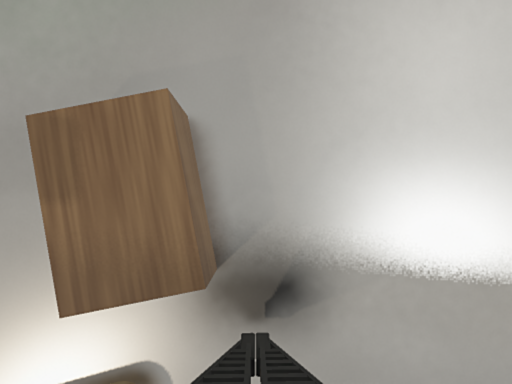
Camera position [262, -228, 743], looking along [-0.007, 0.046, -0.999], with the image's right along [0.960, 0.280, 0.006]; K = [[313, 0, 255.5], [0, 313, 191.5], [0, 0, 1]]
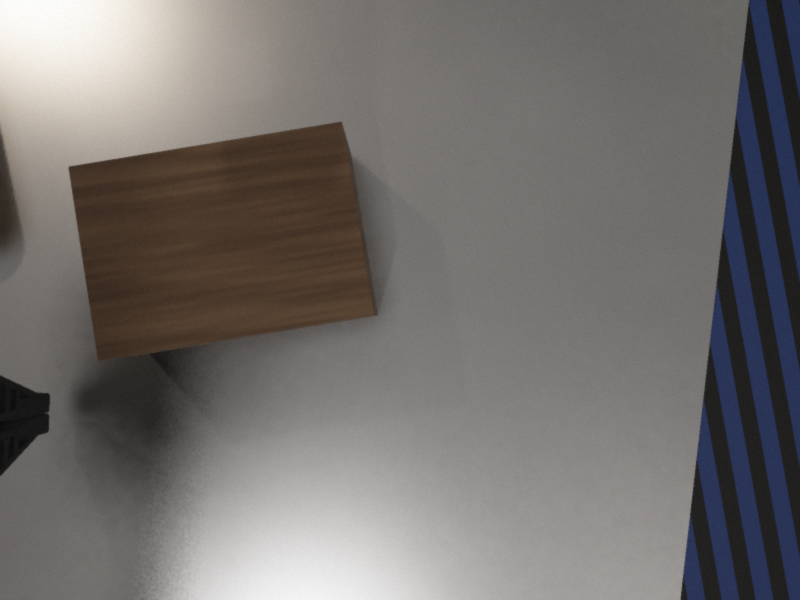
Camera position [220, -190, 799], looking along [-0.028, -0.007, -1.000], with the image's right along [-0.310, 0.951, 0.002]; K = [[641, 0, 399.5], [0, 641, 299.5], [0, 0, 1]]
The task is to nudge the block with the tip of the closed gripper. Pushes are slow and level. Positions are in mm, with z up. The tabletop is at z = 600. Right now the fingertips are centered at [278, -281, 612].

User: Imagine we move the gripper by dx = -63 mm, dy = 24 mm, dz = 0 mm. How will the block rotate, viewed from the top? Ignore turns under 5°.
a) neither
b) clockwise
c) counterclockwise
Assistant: b

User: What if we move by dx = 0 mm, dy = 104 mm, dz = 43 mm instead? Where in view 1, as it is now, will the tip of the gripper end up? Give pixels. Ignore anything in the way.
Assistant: [356, 49]
